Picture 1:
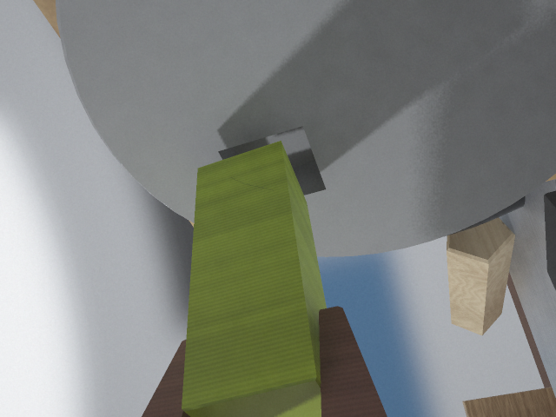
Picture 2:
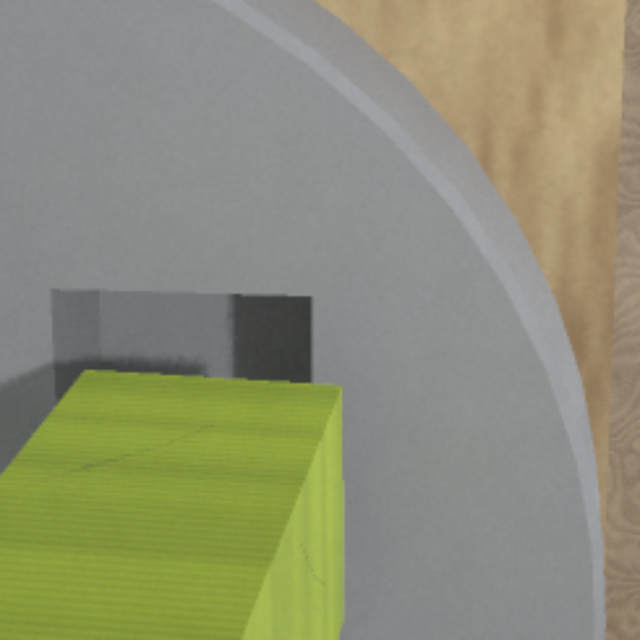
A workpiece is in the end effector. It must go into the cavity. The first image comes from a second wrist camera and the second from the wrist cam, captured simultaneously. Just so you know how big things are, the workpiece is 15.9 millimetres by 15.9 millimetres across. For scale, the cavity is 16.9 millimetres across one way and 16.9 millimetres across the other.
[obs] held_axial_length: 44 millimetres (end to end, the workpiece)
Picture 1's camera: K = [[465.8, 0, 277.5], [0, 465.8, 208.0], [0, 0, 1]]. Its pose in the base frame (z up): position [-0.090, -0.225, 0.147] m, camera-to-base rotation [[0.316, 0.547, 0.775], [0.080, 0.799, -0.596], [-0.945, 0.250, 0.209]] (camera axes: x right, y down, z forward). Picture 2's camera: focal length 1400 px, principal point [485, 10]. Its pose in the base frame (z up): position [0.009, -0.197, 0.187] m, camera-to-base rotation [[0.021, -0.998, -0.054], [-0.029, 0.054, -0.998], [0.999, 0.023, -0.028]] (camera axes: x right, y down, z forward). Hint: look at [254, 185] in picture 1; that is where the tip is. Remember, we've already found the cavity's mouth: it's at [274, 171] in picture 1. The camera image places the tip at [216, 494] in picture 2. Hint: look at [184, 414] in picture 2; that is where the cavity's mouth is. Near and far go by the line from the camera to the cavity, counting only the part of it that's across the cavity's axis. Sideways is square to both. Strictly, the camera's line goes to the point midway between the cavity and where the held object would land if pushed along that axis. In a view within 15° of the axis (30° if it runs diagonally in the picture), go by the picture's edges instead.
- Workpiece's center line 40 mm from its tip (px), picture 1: [269, 389]
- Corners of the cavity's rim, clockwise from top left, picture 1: [218, 151], [302, 126], [326, 189], [250, 209]
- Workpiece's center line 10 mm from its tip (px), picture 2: [166, 594]
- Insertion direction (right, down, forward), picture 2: [0.03, -0.20, 0.98]
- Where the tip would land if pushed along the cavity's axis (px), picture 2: [234, 450]
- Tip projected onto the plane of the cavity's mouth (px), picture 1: [254, 166]
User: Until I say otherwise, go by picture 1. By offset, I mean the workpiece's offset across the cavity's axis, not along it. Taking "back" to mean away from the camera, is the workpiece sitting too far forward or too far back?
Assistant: too far forward
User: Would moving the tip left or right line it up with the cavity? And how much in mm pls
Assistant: Right, 3.9 mm
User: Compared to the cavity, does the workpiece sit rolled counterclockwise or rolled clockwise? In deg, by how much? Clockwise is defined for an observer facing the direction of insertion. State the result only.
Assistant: 0°
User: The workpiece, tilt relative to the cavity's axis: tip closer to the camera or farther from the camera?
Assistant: Farther
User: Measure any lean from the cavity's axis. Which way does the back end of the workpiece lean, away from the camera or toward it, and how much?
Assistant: Toward the camera, 2 degrees.
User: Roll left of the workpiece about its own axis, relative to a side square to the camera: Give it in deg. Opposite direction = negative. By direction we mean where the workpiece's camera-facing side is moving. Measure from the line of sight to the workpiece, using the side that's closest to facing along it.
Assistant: 18
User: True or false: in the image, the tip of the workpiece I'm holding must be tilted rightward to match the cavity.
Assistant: True
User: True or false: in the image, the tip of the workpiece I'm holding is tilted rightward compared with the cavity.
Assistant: False
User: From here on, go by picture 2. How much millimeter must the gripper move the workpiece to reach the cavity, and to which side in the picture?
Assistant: 4.0 mm to the left
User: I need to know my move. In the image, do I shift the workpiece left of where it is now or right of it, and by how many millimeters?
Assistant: Left of it, 4.0 mm
